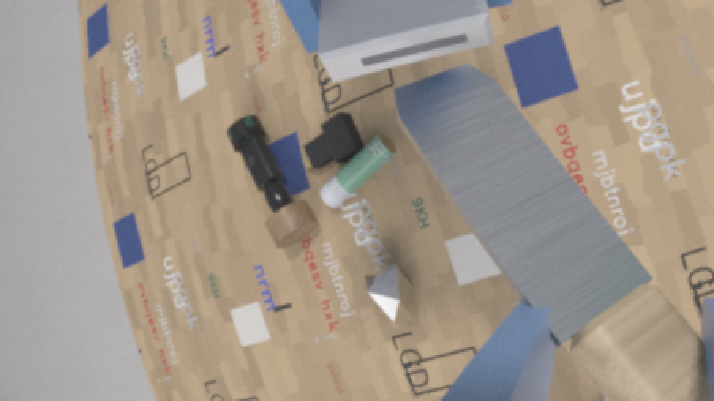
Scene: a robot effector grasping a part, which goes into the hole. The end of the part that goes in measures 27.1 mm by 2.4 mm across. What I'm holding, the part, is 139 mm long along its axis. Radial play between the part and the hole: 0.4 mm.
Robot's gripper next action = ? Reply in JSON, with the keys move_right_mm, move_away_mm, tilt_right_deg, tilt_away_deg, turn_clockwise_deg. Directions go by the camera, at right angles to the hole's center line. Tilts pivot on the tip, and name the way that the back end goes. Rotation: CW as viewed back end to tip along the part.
{"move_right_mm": -3.8, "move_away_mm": 1.4, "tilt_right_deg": -24, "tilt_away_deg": -3, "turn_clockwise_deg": -22}
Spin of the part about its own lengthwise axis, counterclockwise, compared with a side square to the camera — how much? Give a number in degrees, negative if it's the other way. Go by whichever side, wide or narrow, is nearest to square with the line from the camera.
-30
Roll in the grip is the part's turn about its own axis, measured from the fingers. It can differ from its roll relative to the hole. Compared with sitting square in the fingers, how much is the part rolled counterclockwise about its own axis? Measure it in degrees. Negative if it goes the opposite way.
-29
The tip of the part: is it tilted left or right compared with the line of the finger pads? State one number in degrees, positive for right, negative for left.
-38
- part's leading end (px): (431, 77)
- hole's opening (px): (413, 49)
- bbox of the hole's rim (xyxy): [360, 33, 468, 66]
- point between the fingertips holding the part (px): (628, 321)
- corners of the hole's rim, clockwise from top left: (360, 59), (466, 33), (468, 41), (363, 66)
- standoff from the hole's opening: 11 mm
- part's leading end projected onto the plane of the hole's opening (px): (428, 44)
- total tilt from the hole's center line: 24°
